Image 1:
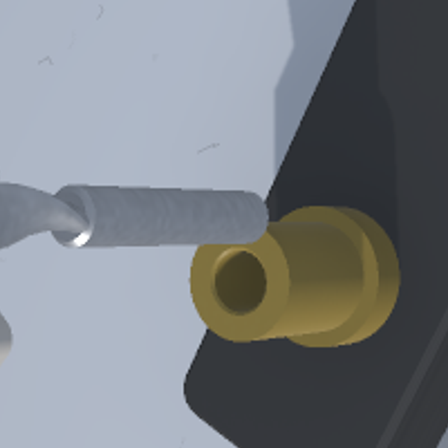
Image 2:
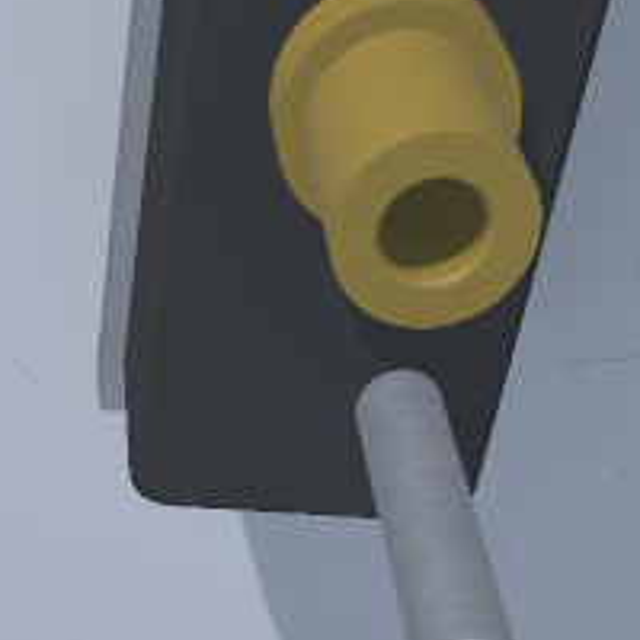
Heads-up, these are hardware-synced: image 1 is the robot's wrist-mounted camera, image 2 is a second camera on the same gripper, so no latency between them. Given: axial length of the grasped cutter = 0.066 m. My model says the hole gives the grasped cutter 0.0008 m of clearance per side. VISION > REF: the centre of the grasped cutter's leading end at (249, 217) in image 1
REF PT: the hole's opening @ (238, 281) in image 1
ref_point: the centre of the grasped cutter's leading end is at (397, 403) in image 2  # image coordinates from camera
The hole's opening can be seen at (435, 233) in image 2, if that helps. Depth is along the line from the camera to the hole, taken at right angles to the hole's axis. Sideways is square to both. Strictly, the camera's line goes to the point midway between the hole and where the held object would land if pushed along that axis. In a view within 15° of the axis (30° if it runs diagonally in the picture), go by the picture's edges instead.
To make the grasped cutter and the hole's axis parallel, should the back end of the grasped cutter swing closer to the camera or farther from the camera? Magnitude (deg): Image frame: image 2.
0°

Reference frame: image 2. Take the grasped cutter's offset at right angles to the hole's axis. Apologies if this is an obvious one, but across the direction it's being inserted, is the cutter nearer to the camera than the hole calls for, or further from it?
further

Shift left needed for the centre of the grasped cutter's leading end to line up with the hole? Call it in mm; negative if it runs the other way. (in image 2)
-5.5

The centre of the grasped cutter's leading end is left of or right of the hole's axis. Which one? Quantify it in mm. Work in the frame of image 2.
left, 5.5 mm
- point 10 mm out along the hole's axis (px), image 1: (186, 284)
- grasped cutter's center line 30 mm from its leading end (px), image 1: (63, 216)
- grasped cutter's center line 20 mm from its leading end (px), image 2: (444, 582)
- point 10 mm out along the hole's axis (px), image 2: (460, 307)
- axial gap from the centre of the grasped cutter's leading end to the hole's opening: 6.4 mm
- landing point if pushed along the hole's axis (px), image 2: (384, 354)
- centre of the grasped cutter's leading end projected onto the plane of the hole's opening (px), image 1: (280, 217)
